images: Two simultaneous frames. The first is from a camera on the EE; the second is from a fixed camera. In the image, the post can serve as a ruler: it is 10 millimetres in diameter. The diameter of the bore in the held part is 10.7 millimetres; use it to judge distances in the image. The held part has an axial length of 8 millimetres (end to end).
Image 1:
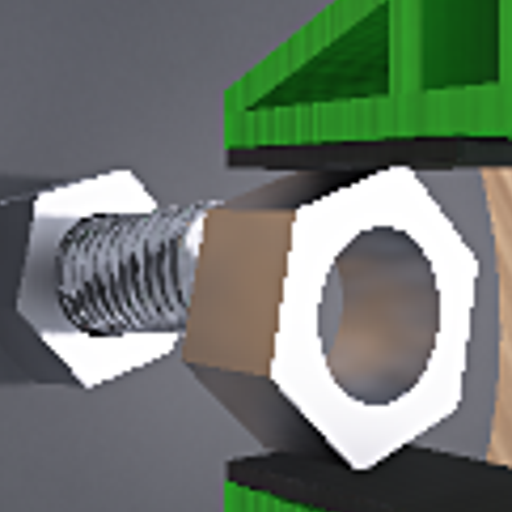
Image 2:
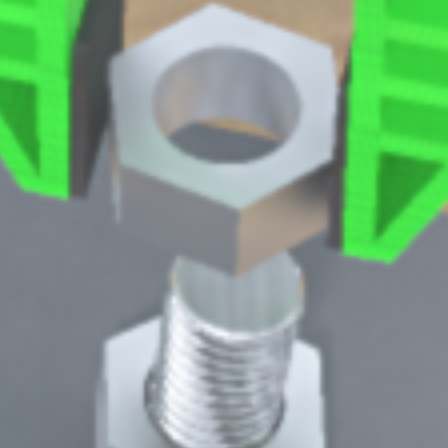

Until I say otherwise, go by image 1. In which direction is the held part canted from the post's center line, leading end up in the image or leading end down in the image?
up
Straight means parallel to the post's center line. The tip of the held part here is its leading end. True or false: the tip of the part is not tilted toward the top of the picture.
False
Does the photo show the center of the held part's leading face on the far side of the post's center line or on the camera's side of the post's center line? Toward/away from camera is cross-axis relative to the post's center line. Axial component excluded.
camera's side
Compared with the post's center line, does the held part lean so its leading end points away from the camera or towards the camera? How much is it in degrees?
away, 1°
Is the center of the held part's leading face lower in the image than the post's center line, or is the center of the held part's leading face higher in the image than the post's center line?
lower
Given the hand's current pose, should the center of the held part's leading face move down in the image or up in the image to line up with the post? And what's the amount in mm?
up, 2.8 mm
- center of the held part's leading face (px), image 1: [284, 304]
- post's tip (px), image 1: [231, 266]
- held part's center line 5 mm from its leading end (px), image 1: [339, 310]
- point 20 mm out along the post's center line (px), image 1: [452, 251]
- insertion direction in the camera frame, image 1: [-0.61, 0.09, 0.79]
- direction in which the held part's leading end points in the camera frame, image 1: [-0.60, 0.00, 0.80]
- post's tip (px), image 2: [238, 282]
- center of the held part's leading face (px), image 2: [223, 176]
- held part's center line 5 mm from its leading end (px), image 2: [224, 134]
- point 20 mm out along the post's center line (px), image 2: [271, 126]
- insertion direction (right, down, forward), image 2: [-0.01, 0.63, 0.78]
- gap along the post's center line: 8.4 mm
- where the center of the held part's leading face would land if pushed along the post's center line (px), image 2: [210, 241]
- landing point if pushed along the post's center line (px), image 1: [202, 307]
